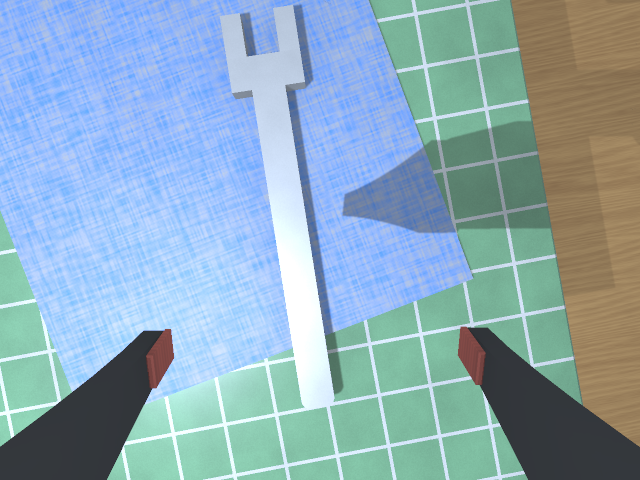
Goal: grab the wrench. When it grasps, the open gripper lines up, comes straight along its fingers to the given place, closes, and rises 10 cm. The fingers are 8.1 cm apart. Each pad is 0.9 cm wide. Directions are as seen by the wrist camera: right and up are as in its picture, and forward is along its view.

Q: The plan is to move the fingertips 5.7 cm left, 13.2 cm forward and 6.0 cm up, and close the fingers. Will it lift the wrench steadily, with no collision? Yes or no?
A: No

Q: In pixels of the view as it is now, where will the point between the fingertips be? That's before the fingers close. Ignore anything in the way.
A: (222, 186)

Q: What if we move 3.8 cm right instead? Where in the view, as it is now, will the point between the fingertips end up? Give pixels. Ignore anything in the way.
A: (448, 341)

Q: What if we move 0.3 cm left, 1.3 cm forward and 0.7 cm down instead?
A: (307, 355)
